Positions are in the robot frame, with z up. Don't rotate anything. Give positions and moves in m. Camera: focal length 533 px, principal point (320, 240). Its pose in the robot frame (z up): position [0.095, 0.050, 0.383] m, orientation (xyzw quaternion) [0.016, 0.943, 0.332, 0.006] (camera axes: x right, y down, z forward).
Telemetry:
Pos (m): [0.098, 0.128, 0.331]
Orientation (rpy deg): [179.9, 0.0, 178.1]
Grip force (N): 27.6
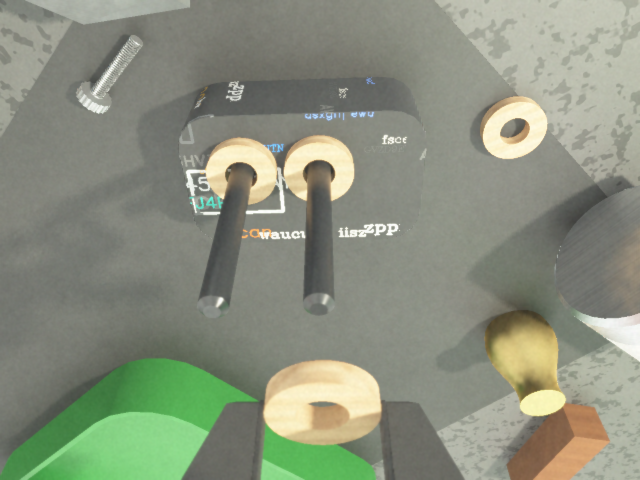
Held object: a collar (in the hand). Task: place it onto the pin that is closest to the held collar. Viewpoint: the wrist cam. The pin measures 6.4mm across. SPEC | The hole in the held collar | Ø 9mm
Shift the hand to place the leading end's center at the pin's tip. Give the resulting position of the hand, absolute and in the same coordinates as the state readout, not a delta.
[0.099, 0.128, 0.311]
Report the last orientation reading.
[179.9, 0.0, 178.1]
